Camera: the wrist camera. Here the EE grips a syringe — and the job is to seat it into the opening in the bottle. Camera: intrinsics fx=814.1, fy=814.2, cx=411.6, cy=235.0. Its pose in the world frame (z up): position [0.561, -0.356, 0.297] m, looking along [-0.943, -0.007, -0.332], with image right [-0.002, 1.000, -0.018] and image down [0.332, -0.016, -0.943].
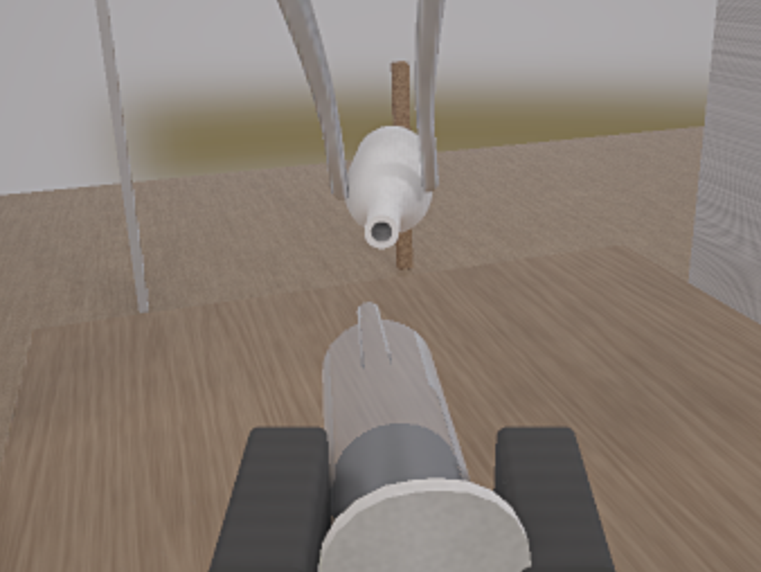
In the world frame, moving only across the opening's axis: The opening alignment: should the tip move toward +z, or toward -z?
-z

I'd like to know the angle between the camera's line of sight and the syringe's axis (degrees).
24

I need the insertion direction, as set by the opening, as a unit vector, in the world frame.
[-1.00, 0.00, -0.08]

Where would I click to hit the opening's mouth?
(381,231)

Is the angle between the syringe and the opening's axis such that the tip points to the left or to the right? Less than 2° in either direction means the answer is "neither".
left

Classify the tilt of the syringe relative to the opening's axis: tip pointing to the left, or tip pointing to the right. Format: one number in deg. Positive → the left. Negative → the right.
+7

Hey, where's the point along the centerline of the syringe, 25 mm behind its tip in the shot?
(381,389)

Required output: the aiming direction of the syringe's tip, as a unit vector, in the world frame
[-0.99, -0.12, -0.02]

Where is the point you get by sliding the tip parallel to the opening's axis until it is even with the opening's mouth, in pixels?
(381,225)

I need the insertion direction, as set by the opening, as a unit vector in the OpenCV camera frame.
[0.00, -0.25, 0.97]

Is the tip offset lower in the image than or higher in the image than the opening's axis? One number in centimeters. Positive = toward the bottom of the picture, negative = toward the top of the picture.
-0.1

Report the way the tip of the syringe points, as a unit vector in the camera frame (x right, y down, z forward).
[-0.12, -0.31, 0.94]

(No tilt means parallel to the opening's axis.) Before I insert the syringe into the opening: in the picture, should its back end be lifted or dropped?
Lifted

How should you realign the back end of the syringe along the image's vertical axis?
Tilt it up

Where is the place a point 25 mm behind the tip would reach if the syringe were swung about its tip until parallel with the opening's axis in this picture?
(357,378)

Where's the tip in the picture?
(368,311)

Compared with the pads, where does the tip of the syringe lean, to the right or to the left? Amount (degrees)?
7° left

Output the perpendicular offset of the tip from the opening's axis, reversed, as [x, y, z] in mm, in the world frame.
[0.1, -0.1, -1.4]

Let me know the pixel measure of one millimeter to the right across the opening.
4.4
